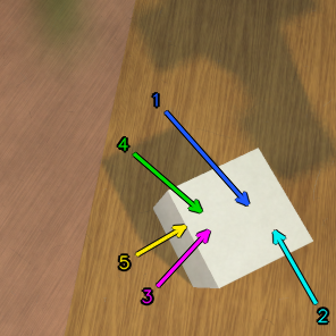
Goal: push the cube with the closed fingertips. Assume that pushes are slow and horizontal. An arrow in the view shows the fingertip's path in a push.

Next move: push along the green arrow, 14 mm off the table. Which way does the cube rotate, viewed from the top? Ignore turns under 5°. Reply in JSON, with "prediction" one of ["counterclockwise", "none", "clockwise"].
{"prediction": "none"}
